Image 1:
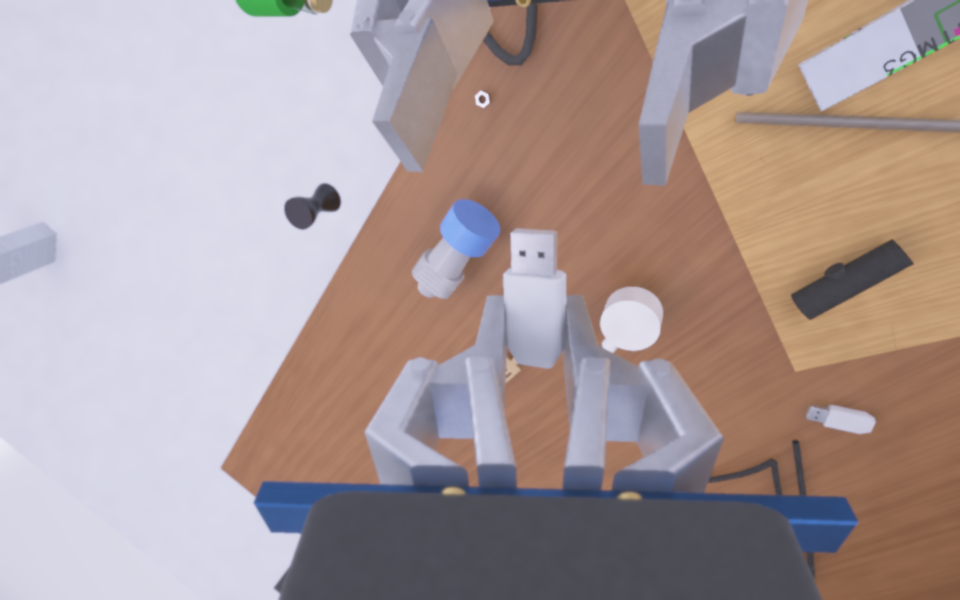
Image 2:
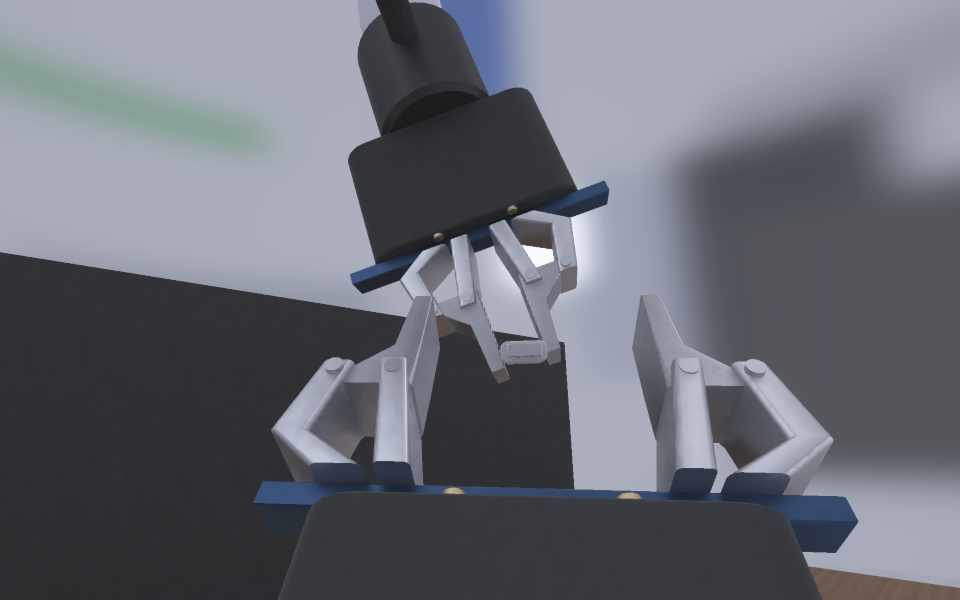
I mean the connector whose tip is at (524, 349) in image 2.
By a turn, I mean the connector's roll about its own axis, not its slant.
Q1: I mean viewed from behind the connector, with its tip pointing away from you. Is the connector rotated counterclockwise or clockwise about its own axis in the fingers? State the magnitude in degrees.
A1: Counterclockwise, 17.6 deg
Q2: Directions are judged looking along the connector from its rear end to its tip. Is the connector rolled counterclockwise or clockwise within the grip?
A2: Counterclockwise
